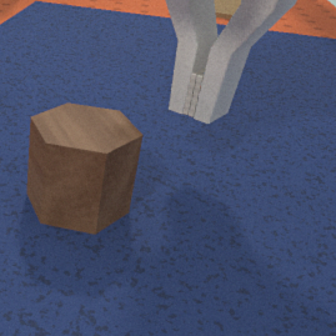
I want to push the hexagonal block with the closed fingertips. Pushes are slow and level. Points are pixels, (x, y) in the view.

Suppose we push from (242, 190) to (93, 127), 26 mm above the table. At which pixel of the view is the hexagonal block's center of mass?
(80, 165)

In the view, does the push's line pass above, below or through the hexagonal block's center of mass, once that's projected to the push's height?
Above it

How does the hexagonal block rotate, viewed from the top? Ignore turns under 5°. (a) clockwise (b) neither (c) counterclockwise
c
